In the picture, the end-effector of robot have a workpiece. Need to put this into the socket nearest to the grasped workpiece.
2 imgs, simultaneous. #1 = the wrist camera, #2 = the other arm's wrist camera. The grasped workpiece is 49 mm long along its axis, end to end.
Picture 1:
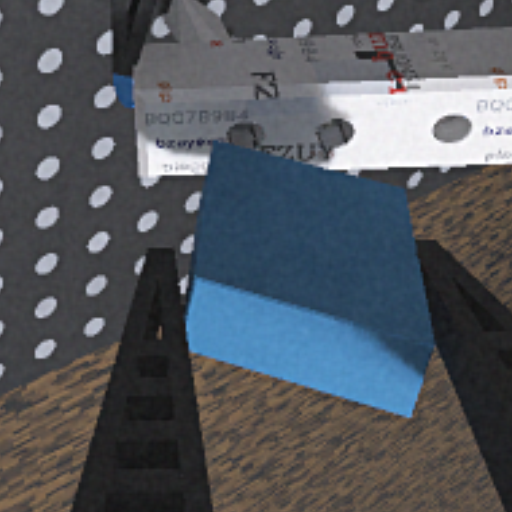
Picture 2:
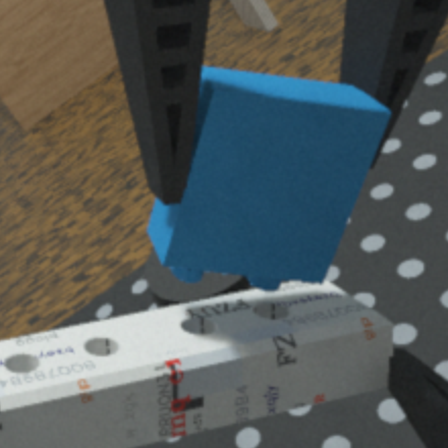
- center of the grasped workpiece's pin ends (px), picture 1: (298, 176)
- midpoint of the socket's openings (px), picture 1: (289, 135)
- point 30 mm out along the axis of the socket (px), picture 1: (322, 249)
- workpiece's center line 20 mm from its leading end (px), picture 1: (299, 235)
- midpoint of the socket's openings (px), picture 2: (235, 317)
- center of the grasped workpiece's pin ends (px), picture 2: (224, 279)
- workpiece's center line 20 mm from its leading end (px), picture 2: (248, 206)
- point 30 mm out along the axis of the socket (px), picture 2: (232, 196)
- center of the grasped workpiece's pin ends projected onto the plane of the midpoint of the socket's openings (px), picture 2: (225, 310)
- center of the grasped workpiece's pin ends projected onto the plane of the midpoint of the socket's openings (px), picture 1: (290, 148)
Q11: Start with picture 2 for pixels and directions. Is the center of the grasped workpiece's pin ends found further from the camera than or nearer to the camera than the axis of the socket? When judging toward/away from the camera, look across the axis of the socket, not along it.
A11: further
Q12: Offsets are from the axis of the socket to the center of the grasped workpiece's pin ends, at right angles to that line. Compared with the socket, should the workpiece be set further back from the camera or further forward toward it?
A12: Further forward
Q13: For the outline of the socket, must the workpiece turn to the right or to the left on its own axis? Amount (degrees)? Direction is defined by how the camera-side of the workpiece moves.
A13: 11° right
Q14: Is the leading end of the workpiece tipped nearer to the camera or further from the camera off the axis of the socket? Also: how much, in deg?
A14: 5° further
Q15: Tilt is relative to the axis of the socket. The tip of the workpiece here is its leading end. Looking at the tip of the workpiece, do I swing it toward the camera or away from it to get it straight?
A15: Toward
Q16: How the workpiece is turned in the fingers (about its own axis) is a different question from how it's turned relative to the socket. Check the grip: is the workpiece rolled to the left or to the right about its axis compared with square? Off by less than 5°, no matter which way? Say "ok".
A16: left
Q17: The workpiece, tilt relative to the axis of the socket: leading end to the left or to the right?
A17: left
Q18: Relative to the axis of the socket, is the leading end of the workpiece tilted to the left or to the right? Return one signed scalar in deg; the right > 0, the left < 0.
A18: -16
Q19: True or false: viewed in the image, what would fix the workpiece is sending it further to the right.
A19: True
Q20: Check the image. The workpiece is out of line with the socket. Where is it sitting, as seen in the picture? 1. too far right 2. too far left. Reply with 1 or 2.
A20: 2
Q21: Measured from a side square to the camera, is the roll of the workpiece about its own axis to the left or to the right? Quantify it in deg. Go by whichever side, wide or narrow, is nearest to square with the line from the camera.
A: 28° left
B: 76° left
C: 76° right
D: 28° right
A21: D
